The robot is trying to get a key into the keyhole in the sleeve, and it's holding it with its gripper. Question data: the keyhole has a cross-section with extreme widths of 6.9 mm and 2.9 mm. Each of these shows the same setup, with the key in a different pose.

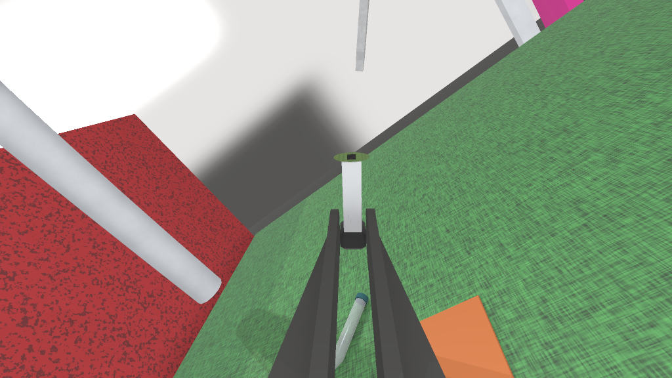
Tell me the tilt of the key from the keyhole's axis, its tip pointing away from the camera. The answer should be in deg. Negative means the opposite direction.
9
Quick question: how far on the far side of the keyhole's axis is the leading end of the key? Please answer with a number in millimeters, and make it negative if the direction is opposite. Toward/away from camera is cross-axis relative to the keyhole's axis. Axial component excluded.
-6
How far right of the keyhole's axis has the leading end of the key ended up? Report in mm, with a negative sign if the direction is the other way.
3
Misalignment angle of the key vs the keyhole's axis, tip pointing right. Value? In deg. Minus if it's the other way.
-5

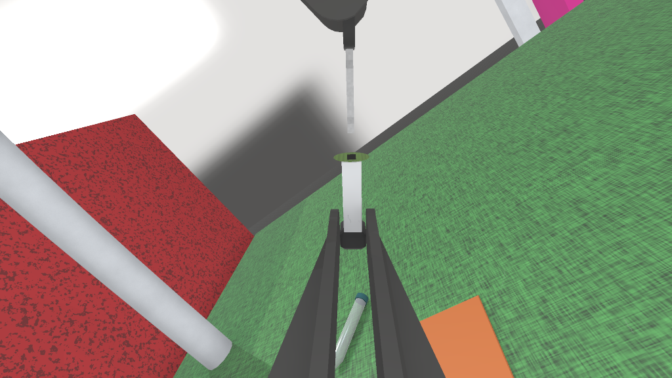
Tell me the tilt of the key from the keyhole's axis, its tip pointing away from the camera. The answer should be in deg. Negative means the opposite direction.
0
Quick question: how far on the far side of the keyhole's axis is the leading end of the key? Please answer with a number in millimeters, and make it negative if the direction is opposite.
0
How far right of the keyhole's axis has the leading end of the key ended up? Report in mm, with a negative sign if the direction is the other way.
0
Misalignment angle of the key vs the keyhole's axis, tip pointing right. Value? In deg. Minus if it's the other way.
0

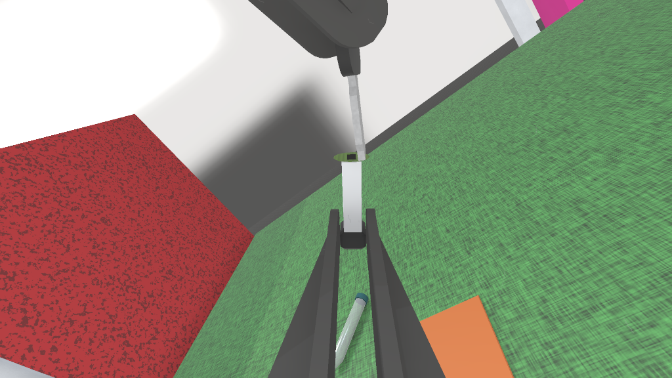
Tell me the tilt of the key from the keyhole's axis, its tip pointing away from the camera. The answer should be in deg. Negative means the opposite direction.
-1
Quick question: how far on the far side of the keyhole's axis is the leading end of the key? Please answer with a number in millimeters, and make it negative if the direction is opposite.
-8
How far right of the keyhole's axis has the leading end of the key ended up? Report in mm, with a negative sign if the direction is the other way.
3
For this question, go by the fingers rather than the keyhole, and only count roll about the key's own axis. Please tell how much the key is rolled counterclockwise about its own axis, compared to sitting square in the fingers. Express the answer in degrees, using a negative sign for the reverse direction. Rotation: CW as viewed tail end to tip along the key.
-29
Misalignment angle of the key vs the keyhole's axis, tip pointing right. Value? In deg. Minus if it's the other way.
6

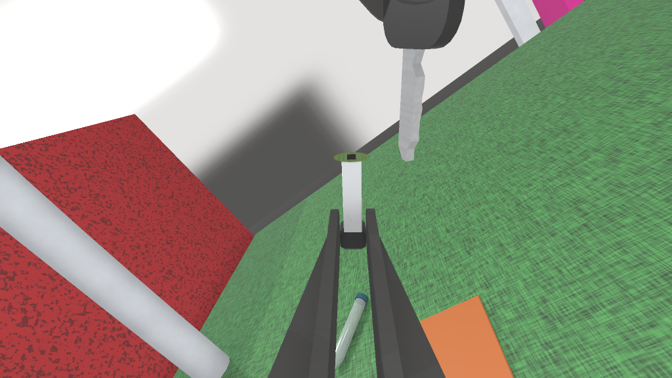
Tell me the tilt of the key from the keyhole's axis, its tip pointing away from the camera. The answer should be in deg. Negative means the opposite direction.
5
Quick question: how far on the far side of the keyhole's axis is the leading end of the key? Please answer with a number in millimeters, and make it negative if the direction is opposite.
-27
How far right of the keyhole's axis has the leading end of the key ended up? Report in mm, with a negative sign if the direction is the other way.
16
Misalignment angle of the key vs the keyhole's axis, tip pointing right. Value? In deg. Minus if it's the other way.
0

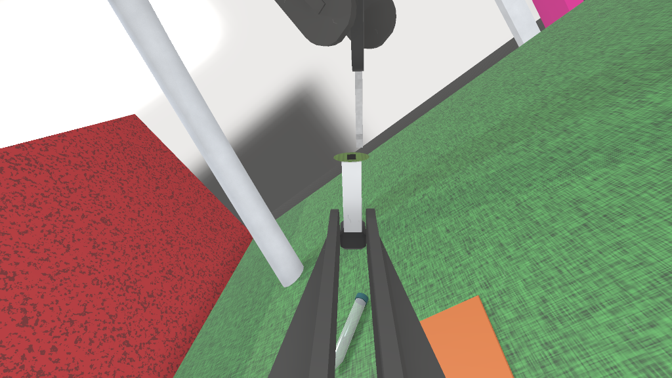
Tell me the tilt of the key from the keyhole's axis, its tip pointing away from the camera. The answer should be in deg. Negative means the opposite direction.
8
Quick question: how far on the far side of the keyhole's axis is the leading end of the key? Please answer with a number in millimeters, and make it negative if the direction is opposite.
2
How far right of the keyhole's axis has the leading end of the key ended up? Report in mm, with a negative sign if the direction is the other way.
3
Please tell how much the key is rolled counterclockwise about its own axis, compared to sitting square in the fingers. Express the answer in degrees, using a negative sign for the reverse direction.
28
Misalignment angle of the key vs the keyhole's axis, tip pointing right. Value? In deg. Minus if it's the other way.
0

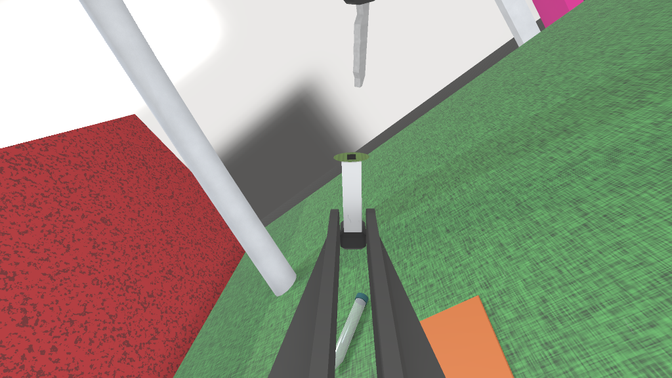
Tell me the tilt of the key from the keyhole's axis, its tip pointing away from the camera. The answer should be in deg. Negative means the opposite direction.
15
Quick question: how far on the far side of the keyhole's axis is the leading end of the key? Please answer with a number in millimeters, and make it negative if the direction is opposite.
11
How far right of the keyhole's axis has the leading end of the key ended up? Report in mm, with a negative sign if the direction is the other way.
3
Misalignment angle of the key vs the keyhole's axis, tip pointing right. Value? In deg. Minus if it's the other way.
-3
